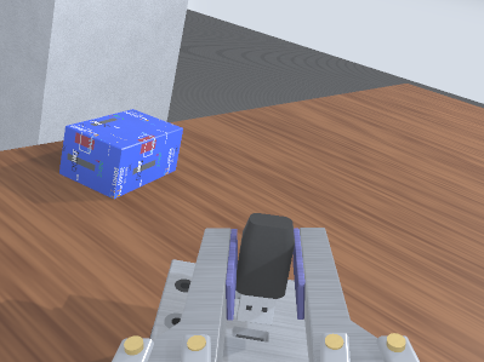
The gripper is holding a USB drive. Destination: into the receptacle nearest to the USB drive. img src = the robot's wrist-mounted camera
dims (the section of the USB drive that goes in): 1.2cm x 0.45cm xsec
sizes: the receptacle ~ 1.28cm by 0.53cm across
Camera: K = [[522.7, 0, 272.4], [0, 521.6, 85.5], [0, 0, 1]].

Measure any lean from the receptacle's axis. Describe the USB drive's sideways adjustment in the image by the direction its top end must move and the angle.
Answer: Right, 3°
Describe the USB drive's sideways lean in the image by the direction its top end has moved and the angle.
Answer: Left, 3°
